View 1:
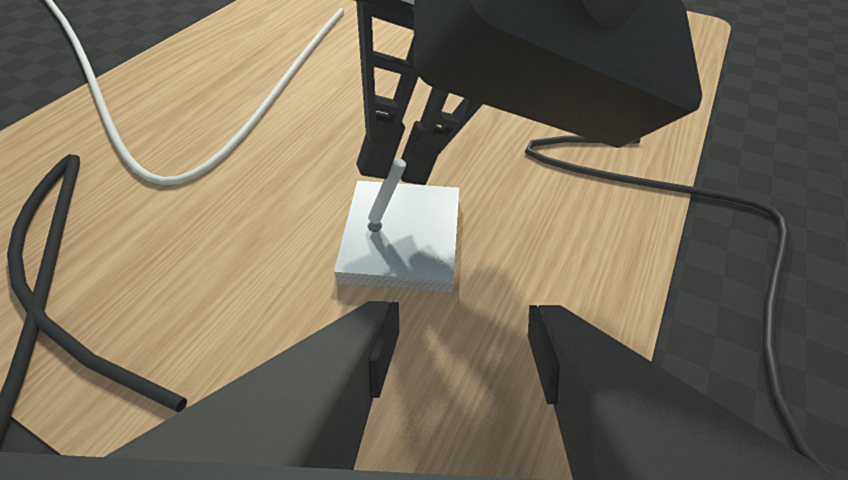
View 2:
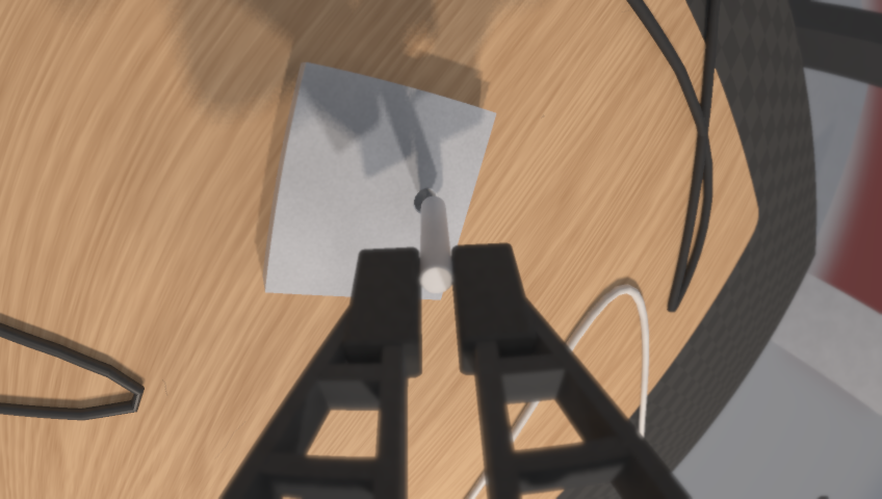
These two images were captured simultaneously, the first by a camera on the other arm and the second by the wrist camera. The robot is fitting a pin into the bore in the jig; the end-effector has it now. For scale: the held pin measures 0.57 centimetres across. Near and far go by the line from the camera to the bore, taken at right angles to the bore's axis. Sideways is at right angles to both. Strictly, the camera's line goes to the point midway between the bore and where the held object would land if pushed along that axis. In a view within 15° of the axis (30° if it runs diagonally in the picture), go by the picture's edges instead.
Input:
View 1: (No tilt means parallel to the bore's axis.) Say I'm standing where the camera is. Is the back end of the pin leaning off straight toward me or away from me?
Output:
Away
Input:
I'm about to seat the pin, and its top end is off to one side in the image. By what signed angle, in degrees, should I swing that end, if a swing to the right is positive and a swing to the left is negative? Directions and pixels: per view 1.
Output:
-23°
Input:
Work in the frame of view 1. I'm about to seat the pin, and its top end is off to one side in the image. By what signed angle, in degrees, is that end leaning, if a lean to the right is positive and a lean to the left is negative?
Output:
23°
